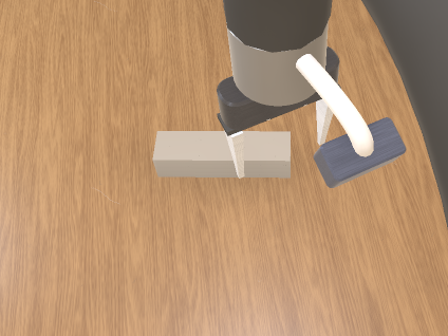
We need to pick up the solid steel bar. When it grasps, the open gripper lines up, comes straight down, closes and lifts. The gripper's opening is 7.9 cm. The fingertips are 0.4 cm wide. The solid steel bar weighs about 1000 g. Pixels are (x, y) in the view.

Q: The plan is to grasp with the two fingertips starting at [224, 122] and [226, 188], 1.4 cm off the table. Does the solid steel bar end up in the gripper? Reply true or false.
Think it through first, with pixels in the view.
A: Way in: clear.
The fingers overlap it by 1.5 cm from their tips.
Width at the pads: 3.5 cm
Once gripped, the pads press on it about 5° from head-on.
Weight: about 1000 g
Center of mass: [223, 154], 0.2 cm horizontally from the middle of where it's gripped
The pads can hold that.
Answer: true
